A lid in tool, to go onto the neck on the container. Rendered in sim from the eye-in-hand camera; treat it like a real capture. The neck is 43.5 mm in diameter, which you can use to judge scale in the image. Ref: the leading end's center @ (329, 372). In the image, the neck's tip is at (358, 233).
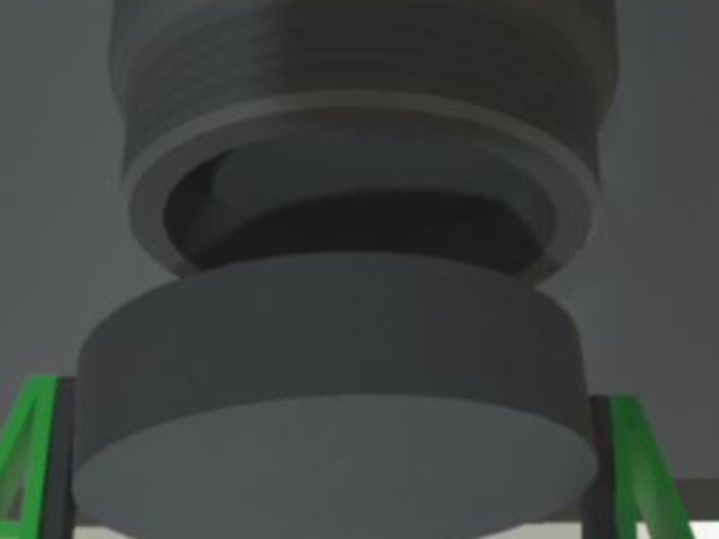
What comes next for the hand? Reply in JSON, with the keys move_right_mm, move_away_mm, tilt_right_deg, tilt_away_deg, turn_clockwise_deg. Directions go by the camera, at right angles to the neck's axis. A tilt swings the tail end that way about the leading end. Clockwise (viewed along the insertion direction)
{"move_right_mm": 2.4, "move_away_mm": -11.4, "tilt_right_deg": -4, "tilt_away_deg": 4, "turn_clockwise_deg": 0}
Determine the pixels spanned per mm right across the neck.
10.9
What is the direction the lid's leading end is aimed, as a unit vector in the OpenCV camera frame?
[-0.05, -0.93, 0.38]
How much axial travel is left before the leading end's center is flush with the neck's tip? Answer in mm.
9.5 mm
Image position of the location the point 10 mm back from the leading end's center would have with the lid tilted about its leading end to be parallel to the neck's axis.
(326, 471)
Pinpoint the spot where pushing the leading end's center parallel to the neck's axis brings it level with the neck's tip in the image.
(332, 283)
